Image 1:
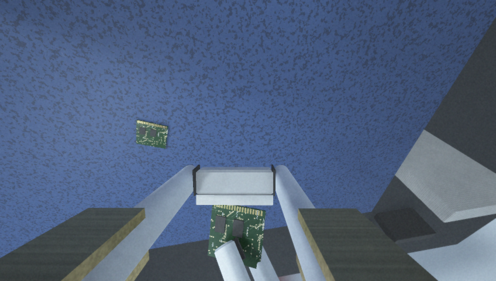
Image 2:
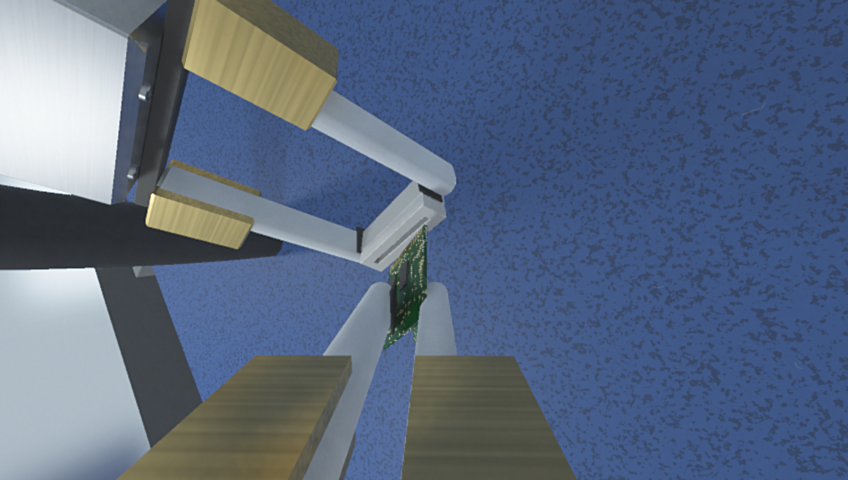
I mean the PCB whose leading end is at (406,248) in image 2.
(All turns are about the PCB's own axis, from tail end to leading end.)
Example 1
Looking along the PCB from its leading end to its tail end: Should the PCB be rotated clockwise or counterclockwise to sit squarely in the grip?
Clockwise
